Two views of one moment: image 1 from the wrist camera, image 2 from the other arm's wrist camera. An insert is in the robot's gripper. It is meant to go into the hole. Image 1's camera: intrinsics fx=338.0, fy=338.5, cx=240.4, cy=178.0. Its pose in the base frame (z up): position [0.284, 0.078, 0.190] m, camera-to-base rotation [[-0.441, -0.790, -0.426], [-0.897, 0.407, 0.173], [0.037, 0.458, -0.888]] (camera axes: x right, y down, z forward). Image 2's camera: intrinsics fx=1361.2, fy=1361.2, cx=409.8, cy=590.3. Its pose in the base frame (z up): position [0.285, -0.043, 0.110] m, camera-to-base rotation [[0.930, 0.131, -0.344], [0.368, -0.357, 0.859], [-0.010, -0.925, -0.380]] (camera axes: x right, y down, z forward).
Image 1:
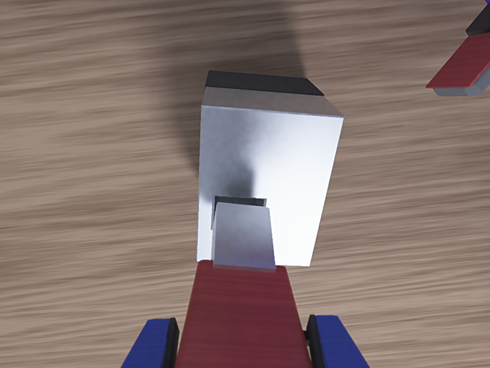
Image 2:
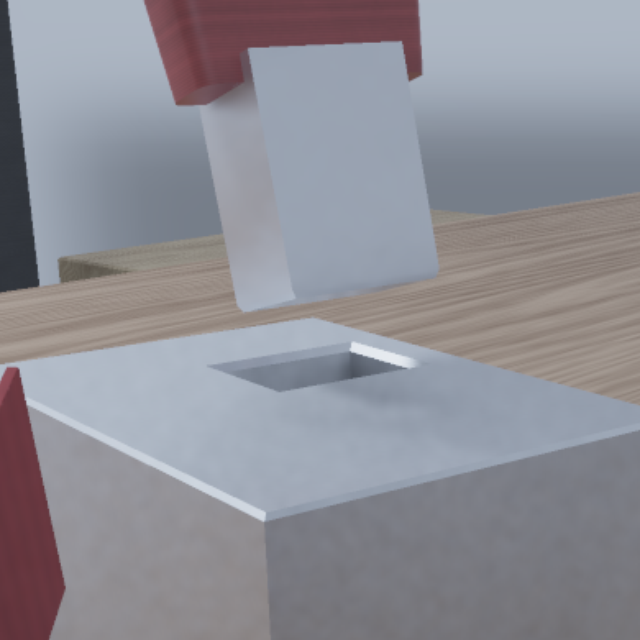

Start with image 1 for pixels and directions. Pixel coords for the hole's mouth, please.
[238, 214]
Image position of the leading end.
[240, 217]
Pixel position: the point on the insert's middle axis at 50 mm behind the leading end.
[243, 352]
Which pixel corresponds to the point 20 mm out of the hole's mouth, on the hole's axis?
[239, 244]
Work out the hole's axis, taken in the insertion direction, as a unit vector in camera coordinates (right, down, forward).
[-0.04, -0.46, 0.89]
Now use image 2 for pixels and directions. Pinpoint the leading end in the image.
[338, 295]
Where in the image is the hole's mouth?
[318, 365]
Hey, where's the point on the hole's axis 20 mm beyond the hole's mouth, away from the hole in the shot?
[312, 200]
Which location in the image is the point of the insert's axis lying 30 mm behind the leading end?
[292, 35]
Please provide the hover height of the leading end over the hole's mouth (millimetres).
9.4 mm
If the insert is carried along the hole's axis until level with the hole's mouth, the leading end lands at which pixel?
[341, 372]
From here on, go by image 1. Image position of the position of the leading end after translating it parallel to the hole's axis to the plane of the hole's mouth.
[239, 204]
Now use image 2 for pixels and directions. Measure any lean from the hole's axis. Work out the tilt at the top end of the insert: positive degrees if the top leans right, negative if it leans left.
-8°
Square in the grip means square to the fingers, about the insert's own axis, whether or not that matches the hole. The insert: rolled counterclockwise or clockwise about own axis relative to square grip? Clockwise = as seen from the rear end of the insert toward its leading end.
clockwise
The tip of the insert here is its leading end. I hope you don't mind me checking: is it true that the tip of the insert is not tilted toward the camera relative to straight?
No
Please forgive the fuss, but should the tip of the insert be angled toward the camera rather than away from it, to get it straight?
No
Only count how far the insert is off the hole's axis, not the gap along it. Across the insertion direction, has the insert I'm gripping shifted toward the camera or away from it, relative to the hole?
It has shifted toward the camera.
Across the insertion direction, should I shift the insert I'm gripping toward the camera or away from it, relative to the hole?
I should shift it away from the camera.
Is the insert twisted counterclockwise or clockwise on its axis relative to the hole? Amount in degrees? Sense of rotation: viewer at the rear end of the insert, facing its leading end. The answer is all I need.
clockwise, 4 deg
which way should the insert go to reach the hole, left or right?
left
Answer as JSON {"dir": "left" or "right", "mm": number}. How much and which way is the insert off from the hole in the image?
{"dir": "right", "mm": 2.8}
